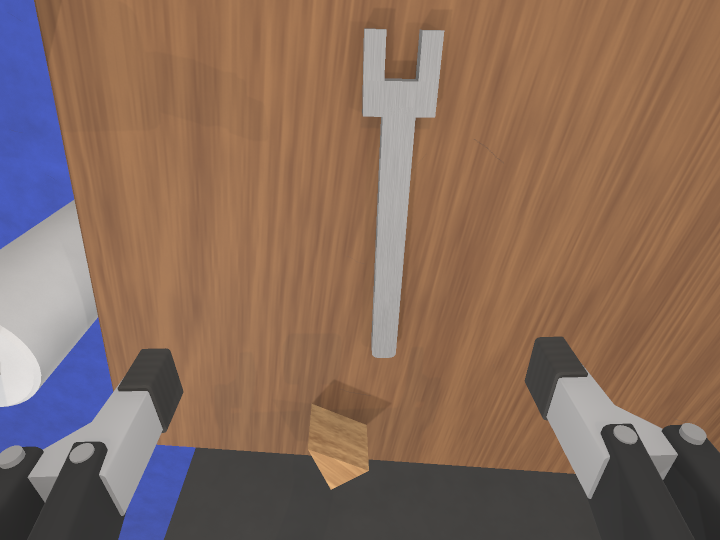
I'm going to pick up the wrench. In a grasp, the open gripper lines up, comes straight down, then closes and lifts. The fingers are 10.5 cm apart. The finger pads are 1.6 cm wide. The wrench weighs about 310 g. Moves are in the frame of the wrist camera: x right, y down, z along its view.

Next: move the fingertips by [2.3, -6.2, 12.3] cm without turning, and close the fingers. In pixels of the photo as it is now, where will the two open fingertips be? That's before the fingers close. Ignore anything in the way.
[307, 215] and [484, 211]

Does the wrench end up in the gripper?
Yes
